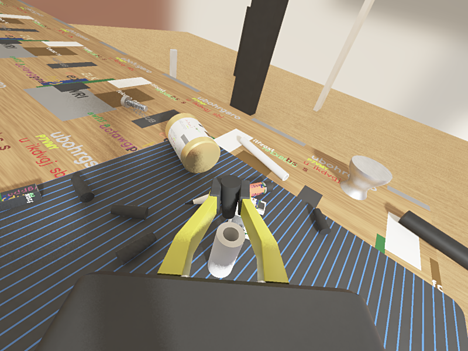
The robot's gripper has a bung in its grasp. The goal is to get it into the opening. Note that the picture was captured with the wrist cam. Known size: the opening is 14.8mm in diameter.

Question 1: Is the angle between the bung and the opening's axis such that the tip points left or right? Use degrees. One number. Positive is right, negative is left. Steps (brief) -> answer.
Tip at (228, 214)
30 mm back along its center line: (230, 188)
If it were straight, that would be at (236, 189)
The difference has a component of 5.7 px left
At about 1.31 px/mm, that's 5.7 / 1.31 = 4.4 mm
Its tail end leans asin(4.4 / 30) = 8° that way, so its tip points right
=> 8
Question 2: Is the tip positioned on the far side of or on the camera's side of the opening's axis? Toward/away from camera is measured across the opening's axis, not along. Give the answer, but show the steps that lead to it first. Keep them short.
Tip at (228, 214), opening at (231, 234)
Gap along the axis ≈ 20.1 mm
Pushed straight in, it lands at (224, 227)
Its miss has a component of 3.5 px away from the camera
Scale that way ≈ 0.92 px/mm
Offset = 3.5 / 0.92 = 3.8 mm
=> far side
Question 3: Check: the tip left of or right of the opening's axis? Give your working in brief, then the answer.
Tip at (228, 214), opening at (231, 234)
Gap along the axis ≈ 20.1 mm
Pushed straight in, it lands at (224, 227)
Its miss has a component of 8.5 px left
Scale that way ≈ 1.11 px/mm
Offset = 8.5 / 1.11 = 7.7 mm
=> left
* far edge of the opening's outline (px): (233, 227)
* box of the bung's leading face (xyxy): [222, 209, 234, 219]
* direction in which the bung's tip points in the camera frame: [-0.07, 0.77, 0.63]
